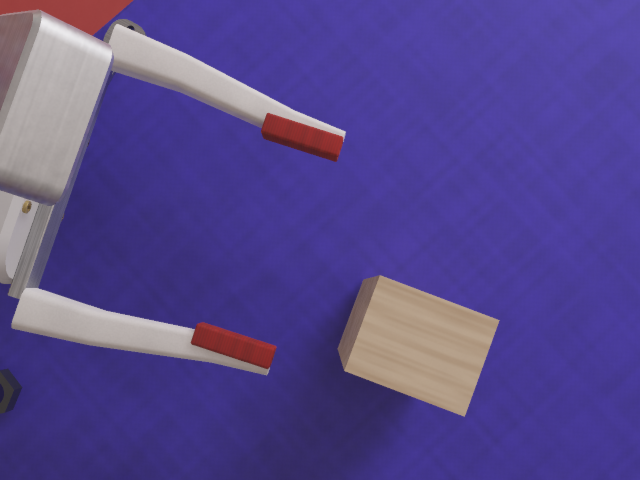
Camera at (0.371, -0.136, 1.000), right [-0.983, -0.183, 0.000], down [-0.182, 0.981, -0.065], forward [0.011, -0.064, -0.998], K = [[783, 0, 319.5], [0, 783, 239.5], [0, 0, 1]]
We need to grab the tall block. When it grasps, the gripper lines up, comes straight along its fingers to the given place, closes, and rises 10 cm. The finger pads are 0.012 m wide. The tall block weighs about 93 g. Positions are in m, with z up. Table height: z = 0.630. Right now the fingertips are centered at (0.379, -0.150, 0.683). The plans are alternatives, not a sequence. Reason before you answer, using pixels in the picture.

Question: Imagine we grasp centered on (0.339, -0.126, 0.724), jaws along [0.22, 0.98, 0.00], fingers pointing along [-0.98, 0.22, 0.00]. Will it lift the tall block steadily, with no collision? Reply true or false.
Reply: Open fingertips: (358, 438) and (447, 228)
Their height above the table: 0.094 m
Way in: clear.
The fingers overlap it by 0.016 m from their tips.
Width at the pads: 0.034 m
Once gripped, the pads press on it head-on.
Weight: about 93 g
Center of mass: (405, 336)
The pads can hold that.
Answer: true

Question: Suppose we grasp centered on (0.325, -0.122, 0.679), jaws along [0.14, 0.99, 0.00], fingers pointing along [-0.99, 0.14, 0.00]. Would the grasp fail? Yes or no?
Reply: Open fingertips: (392, 438) and (453, 251)
Their height above the table: 0.049 m
Way in: clear.
The fingers overlap it by 0.030 m from their tips.
Width at the pads: 0.034 m
Once gripped, the pads press on it head-on.
Weight: about 93 g
Center of mass: (405, 336)
The pads can hold that.
Answer: No

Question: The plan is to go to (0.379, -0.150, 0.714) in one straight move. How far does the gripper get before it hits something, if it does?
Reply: Path of the gripper's tip: (306, 252) to (305, 248)
Height above the table: 0.053 m to 0.084 m
Nothing is in the way.
Answer: All the way
